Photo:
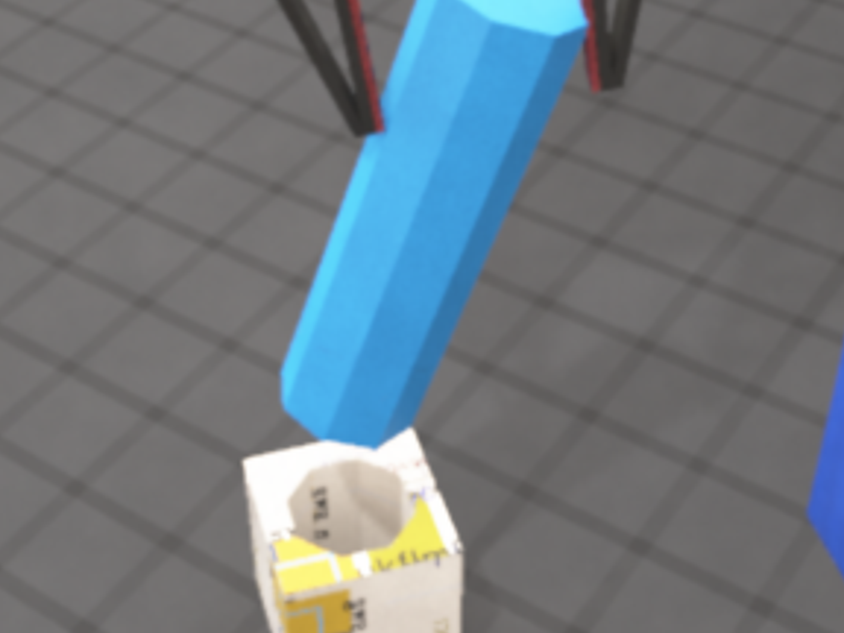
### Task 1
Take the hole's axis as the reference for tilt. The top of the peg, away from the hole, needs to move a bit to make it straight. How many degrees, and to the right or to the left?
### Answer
19° to the left
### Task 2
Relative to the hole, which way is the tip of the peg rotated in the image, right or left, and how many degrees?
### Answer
Left, 19 degrees
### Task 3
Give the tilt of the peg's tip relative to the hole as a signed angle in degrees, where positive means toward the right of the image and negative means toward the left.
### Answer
-19°
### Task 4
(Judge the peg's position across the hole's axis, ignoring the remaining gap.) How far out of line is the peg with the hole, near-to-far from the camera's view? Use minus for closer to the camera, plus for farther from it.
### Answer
-1.5 mm
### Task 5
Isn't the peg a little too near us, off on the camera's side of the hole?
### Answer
Yes
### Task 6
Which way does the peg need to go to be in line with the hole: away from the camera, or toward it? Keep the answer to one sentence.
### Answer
It needs to go away from the camera.
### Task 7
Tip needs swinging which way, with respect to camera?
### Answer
Away from the camera.
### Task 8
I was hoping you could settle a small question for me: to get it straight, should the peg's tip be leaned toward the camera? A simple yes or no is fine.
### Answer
No
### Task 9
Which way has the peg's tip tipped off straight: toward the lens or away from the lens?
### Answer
Toward the lens, by 3°.
